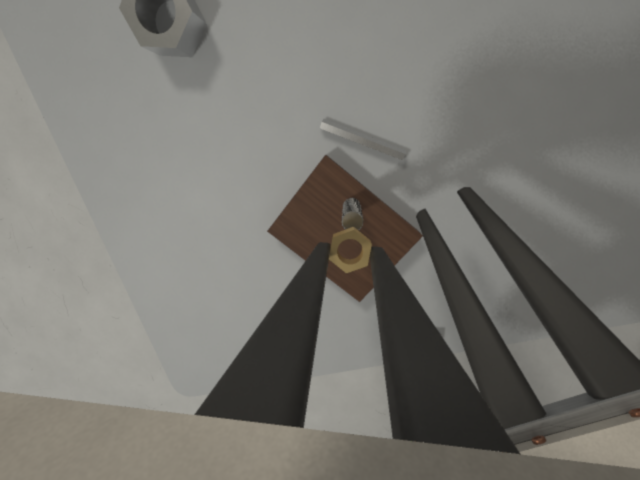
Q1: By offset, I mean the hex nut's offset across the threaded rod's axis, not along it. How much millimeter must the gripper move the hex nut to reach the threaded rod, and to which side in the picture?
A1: 2 mm to the right

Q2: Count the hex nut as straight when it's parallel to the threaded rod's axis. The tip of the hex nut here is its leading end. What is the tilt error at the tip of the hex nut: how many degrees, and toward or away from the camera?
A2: 6° away from the camera

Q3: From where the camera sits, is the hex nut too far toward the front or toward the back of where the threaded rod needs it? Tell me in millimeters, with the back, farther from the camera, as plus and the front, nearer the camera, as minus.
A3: +11 mm
